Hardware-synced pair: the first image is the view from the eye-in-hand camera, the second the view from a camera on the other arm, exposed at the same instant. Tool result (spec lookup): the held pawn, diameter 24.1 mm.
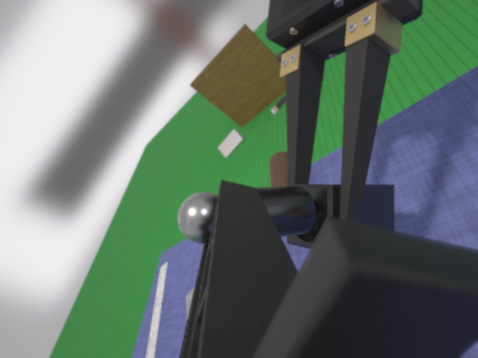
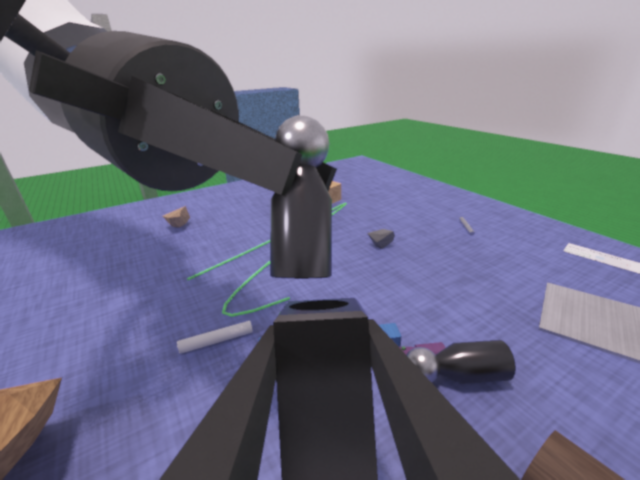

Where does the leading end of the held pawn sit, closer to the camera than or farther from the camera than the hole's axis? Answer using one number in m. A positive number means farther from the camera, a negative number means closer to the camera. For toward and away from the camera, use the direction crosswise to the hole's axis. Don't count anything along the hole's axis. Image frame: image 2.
-0.006
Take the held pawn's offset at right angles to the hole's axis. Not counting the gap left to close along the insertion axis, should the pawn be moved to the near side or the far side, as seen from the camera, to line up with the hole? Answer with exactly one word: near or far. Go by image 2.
far
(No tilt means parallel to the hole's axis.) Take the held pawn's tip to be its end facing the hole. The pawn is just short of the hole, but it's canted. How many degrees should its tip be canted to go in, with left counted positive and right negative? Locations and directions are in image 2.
-3.6°
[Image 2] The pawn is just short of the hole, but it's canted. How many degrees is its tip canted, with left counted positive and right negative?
+3.6°
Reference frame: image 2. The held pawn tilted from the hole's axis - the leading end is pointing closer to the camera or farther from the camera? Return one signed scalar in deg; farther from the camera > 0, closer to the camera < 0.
-0.9
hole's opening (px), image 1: (306, 219)
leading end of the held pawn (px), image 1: (298, 209)
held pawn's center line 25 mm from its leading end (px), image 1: (257, 213)
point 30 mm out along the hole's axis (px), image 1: (263, 223)
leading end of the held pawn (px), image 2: (301, 276)
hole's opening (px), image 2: (318, 304)
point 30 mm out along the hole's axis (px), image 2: (314, 231)
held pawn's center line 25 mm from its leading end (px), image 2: (301, 212)
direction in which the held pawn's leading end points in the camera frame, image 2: [-0.01, 1.00, -0.04]
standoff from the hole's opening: 0.012 m
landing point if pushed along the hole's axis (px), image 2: (302, 308)
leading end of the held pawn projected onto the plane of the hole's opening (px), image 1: (315, 208)
